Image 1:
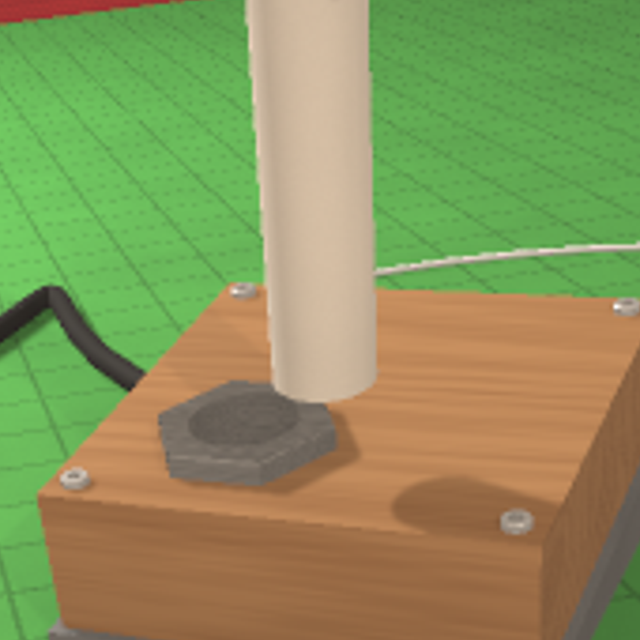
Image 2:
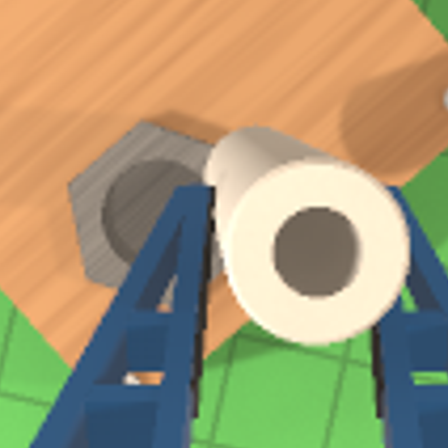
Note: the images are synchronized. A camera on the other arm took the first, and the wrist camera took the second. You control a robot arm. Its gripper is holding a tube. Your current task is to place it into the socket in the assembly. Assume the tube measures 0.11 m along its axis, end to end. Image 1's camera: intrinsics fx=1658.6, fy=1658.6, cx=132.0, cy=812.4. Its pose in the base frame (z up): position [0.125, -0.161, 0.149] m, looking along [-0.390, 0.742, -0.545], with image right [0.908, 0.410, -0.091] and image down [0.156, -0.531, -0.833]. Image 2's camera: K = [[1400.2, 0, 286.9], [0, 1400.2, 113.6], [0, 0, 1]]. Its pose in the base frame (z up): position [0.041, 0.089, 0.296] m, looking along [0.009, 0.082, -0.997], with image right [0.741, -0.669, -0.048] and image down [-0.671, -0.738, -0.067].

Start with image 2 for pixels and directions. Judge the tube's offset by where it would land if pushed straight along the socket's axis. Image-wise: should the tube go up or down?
Down
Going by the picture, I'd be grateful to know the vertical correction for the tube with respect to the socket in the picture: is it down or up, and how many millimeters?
Down, 8 mm
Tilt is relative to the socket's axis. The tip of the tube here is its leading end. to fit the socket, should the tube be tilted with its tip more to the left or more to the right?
right
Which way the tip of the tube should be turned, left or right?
It should be turned to the right.
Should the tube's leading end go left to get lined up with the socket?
Yes
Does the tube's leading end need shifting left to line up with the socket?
Yes
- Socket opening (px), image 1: (244, 419)
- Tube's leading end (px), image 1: (325, 376)
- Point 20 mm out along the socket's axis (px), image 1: (233, 315)
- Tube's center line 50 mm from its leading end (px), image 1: (310, 76)
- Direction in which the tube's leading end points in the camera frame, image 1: [0.12, 0.74, 0.66]
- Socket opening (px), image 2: (159, 216)
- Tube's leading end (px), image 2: (256, 177)
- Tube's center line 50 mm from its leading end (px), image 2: (275, 200)
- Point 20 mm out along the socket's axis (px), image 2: (151, 227)
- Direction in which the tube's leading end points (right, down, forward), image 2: [-0.08, -0.02, 1.00]
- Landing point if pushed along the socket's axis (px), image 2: (256, 172)
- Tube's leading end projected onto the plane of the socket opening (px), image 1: (329, 441)
